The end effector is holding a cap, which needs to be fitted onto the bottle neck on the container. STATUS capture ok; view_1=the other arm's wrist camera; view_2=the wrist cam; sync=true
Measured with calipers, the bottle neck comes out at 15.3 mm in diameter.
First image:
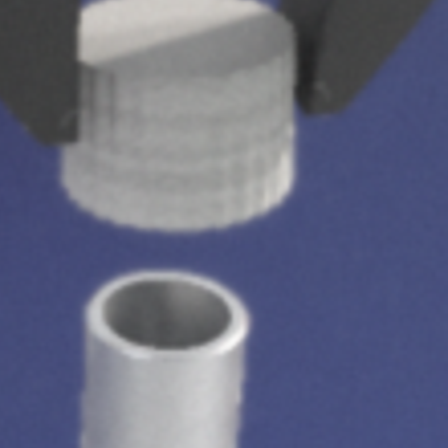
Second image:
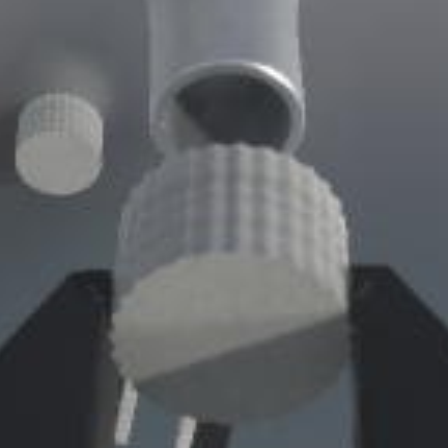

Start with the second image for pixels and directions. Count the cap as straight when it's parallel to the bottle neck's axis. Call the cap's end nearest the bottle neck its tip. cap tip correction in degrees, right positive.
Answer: -2
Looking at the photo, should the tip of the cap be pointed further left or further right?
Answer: It should be pointed further left.
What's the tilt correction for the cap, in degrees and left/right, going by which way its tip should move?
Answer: 2° left
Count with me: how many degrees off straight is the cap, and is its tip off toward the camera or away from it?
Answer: 3 degrees, away from the camera.
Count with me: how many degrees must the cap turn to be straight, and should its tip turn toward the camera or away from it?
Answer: 3 degrees, toward the camera.
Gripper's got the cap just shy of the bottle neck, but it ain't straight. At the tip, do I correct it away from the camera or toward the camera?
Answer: Toward
